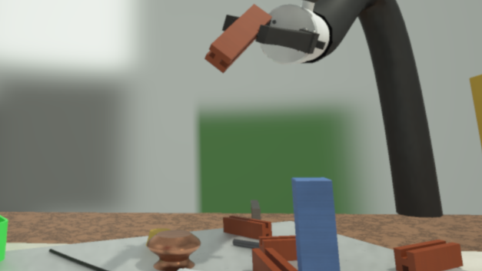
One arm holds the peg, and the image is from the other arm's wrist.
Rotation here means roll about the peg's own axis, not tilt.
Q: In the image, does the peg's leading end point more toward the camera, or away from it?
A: toward
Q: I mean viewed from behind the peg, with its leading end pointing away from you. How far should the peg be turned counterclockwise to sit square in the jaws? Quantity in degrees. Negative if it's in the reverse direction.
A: -24.0
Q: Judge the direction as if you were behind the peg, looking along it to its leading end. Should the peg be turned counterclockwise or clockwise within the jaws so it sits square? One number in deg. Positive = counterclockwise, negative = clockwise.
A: -24.0
